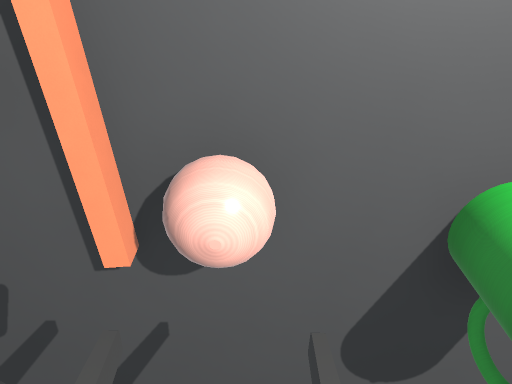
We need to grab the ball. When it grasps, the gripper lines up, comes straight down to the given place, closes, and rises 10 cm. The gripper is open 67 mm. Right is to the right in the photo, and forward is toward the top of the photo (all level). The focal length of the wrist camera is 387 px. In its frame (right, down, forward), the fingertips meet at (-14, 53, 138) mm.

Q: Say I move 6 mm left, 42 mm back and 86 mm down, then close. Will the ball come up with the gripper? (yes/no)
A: no

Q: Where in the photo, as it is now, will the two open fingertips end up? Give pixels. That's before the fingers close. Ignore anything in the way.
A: (165, 270) and (276, 272)

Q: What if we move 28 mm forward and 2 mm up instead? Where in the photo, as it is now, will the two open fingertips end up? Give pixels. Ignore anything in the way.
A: (103, 282) and (316, 286)

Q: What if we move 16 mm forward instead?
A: (112, 305) and (312, 308)
